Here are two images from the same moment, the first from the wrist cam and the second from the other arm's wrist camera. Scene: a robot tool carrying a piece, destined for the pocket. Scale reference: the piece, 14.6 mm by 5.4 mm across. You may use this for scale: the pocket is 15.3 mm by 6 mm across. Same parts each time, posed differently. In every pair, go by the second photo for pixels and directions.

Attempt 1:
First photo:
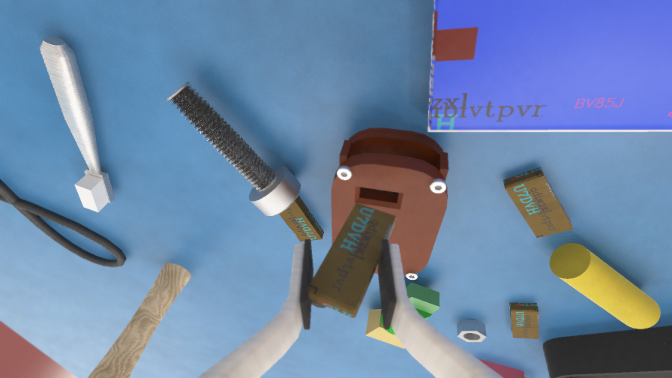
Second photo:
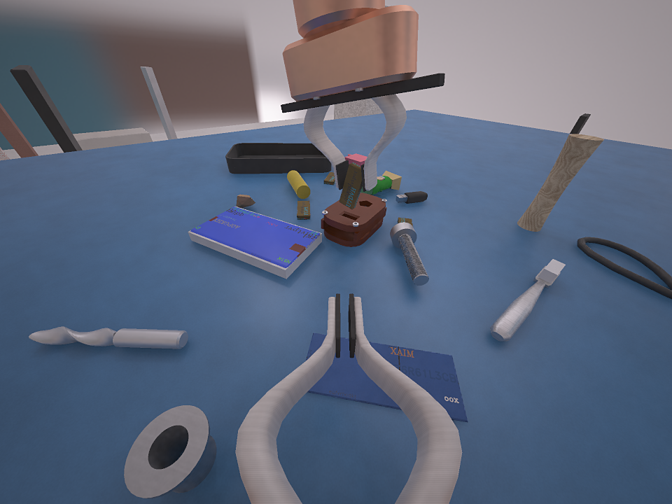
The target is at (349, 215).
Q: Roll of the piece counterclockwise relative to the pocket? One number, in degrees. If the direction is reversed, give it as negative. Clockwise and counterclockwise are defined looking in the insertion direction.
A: 0

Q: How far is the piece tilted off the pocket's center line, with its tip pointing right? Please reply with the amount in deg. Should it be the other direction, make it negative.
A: -11

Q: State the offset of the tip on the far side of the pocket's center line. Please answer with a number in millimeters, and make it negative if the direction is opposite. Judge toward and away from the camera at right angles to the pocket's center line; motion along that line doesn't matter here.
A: -4.9

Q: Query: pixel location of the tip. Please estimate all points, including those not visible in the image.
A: (346, 205)

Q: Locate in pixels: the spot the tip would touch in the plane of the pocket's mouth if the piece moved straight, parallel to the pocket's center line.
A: (346, 217)

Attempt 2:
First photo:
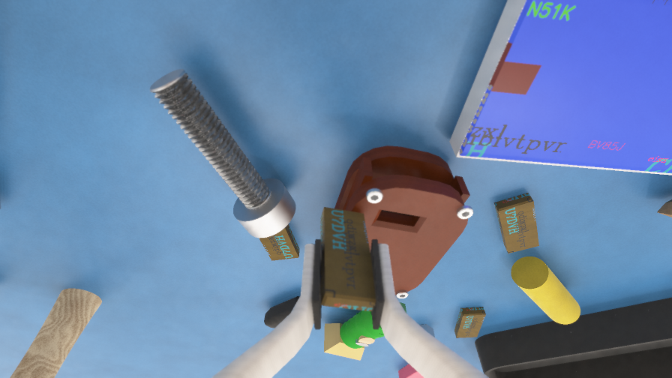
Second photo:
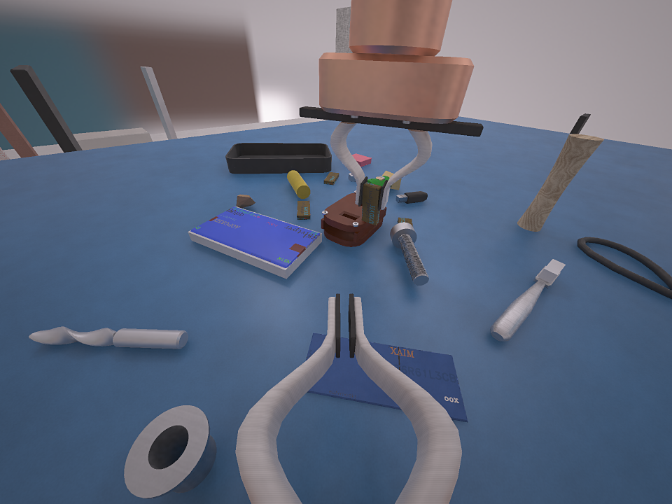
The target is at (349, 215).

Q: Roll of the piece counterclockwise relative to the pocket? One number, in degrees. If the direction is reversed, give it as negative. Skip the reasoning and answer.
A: 0

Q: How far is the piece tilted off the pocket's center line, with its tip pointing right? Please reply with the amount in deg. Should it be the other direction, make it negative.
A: 4

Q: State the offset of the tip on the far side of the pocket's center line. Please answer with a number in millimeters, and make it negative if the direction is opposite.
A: -9.0

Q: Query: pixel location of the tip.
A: (370, 222)

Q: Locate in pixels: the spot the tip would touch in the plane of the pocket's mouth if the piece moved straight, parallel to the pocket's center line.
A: (370, 222)

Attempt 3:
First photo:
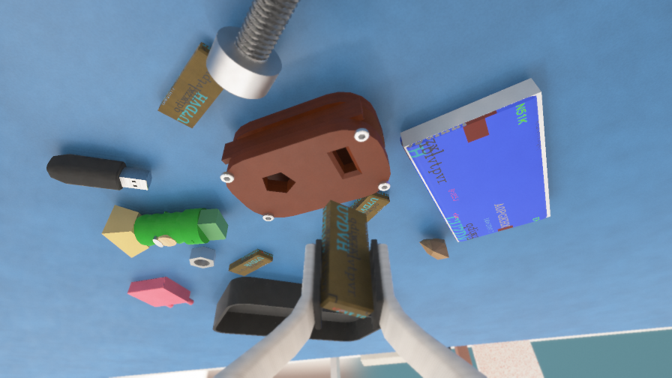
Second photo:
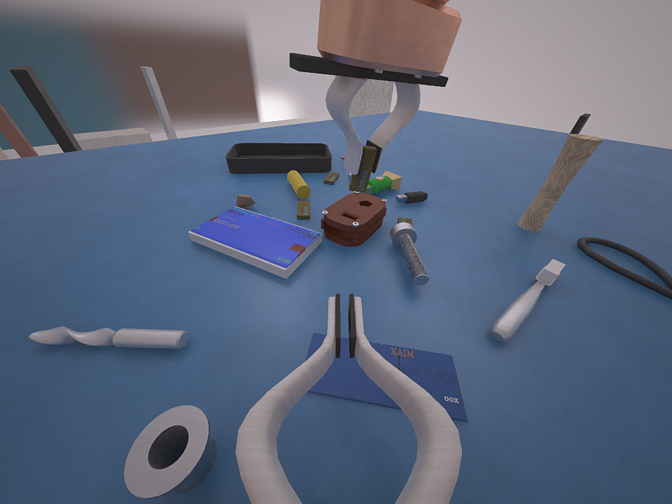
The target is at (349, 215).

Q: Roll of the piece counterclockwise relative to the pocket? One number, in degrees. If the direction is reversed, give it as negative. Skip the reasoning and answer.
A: 39

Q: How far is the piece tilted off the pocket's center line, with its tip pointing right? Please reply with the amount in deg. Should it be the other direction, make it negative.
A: -7

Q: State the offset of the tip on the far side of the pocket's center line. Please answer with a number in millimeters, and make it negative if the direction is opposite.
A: -2.5

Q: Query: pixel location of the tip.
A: (357, 190)

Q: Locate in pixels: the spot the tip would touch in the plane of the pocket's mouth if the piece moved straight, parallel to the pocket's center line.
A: (354, 217)
